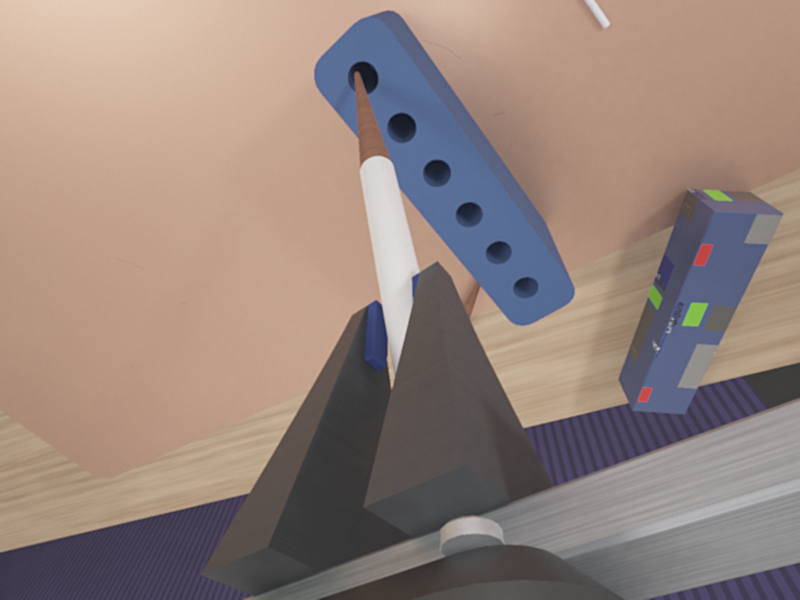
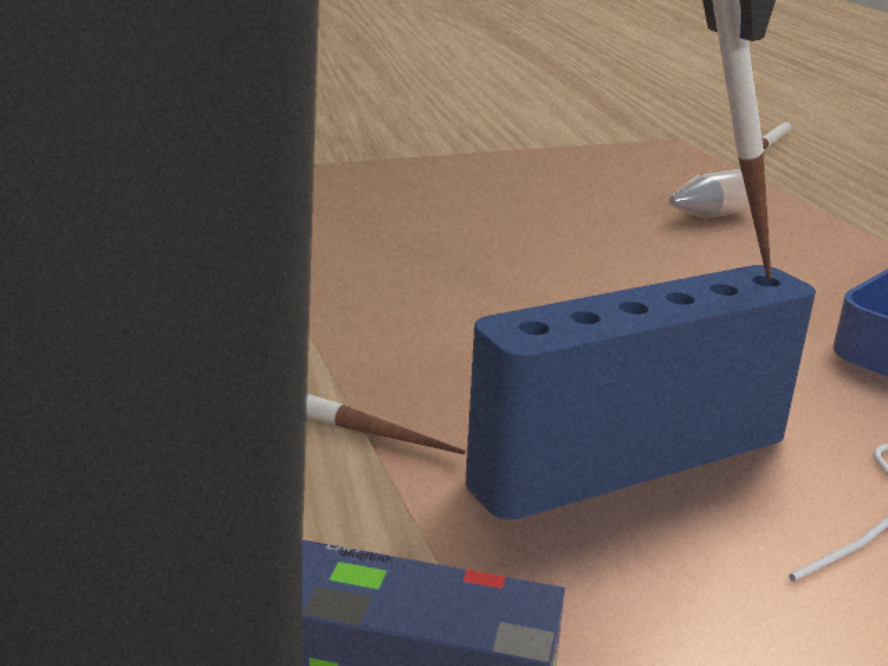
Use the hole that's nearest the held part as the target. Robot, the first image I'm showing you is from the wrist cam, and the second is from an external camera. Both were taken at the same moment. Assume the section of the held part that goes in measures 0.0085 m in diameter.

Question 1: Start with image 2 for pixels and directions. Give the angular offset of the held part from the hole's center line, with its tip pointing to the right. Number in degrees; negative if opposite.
15

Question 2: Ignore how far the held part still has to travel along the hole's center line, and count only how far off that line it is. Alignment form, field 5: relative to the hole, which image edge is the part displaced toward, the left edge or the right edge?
Right edge

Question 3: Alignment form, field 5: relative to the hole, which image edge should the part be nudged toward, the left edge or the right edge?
Left edge

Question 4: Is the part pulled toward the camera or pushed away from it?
pushed

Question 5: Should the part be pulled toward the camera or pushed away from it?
pulled

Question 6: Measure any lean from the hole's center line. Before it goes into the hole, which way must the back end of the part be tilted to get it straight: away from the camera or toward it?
The back end must be tilted 16° away from the camera.

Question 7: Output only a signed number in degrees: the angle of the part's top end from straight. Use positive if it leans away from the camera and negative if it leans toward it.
-16
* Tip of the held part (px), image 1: [357, 74]
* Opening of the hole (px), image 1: [363, 78]
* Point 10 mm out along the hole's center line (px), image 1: [358, 83]
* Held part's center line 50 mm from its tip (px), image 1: [375, 163]
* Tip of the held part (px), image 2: [769, 278]
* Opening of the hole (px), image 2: [766, 281]
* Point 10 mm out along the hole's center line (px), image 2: [770, 256]
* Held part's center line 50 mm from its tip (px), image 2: [751, 161]
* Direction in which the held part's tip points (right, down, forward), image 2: [0.30, 0.77, 0.56]
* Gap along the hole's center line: 0.5 mm
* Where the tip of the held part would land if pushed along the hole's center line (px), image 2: [769, 279]
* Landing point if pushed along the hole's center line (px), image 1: [357, 74]

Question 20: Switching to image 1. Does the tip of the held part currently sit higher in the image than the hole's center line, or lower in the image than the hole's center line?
Higher

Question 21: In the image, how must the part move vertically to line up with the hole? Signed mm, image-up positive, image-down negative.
-1.2 mm
